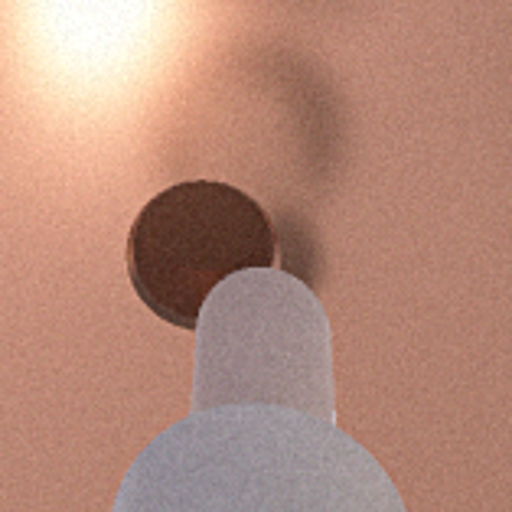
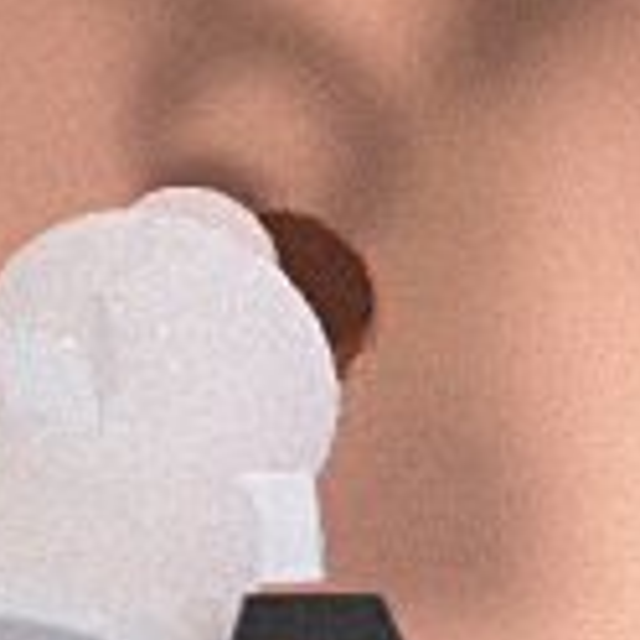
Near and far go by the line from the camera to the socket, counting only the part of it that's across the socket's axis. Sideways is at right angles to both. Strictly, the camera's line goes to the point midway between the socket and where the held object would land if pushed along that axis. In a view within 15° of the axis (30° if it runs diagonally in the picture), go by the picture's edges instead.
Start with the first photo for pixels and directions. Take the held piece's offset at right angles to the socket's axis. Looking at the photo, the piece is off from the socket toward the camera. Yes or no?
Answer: No
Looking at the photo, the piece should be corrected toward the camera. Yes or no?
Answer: Yes
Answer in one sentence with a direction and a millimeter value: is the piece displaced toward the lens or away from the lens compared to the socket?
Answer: It is displaced 3.9 mm away from the lens.
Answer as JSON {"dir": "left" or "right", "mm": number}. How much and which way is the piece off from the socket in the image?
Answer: {"dir": "right", "mm": 5.2}
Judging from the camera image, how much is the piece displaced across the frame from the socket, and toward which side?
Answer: 5.2 mm toward the right
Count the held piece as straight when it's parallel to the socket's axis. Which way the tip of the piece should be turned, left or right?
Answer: It should be turned to the left.
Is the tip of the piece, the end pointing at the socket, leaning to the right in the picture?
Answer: Yes
